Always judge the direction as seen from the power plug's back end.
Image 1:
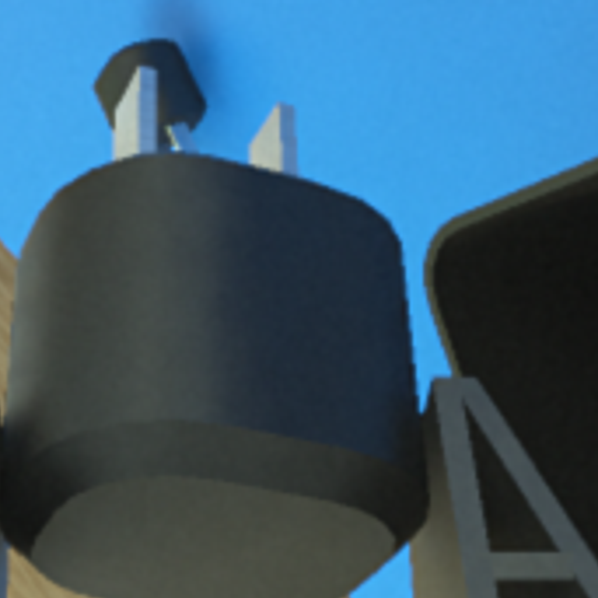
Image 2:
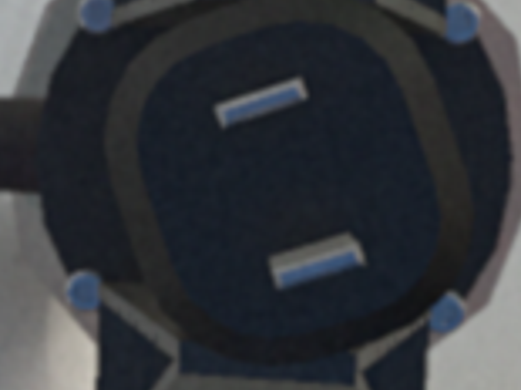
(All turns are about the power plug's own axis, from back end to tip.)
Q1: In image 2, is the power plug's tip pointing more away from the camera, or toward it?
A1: toward
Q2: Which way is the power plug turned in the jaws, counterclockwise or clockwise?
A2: clockwise
